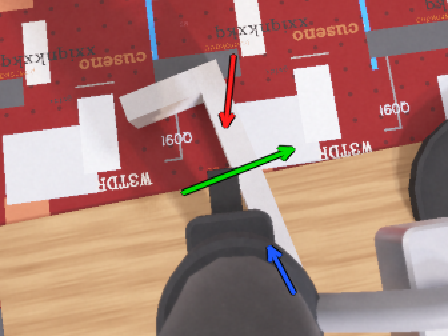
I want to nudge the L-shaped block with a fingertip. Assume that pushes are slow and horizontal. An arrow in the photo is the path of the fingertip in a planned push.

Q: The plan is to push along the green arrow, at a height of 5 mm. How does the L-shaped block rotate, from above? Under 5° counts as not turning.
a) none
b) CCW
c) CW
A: b
